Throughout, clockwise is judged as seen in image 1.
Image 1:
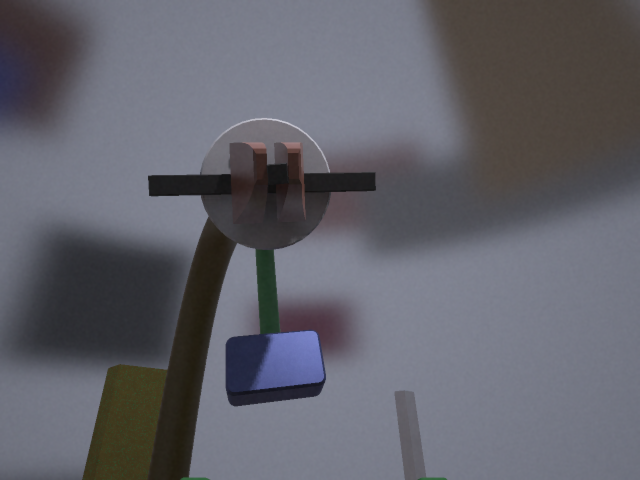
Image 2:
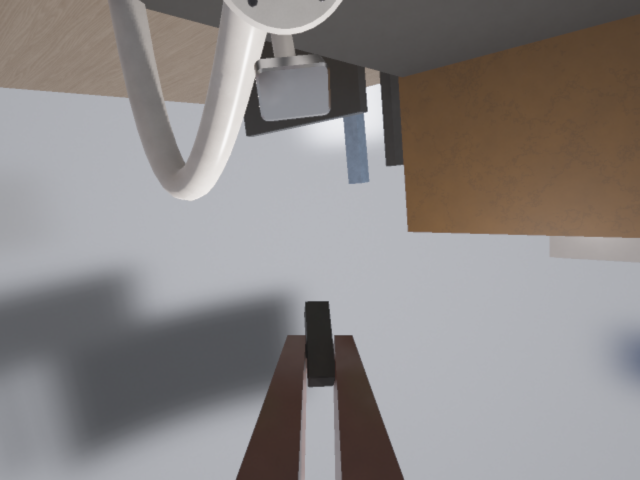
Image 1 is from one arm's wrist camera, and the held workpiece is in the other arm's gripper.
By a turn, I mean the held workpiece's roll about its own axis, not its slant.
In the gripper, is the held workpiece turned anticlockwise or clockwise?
Anticlockwise
